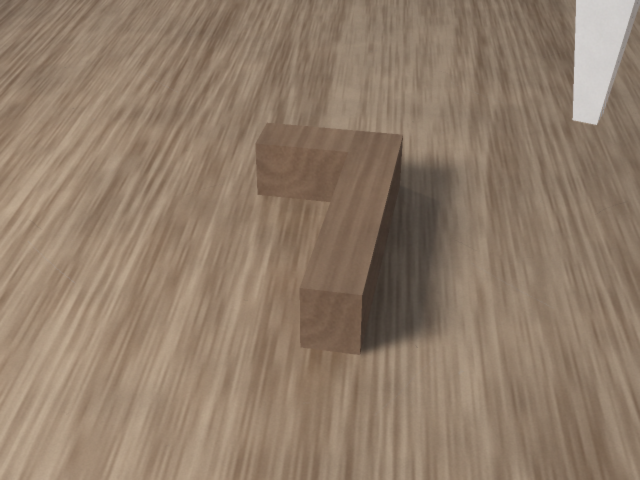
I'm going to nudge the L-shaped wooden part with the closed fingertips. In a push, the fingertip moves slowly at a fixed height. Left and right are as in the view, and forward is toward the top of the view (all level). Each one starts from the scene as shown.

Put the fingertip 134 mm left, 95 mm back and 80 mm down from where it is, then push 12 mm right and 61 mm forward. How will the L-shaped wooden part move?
It slides along with almost no turn.

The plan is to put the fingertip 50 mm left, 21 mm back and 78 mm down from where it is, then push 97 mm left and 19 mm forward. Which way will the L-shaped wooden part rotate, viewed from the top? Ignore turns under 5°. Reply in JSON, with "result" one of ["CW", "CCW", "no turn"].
{"result": "CW"}

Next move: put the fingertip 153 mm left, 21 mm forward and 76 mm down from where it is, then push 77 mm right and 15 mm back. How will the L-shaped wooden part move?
It slides, and turns counterclockwise by about 30° (seen from above).

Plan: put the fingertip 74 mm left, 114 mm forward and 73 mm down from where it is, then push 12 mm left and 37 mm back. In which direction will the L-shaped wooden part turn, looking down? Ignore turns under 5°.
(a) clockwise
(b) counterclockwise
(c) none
c

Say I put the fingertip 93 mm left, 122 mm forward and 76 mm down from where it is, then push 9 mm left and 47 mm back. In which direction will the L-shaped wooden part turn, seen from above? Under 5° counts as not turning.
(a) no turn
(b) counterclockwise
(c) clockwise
a

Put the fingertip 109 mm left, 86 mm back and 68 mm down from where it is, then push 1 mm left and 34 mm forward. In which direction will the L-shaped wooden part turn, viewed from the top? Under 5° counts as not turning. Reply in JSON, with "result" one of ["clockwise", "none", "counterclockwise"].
{"result": "none"}
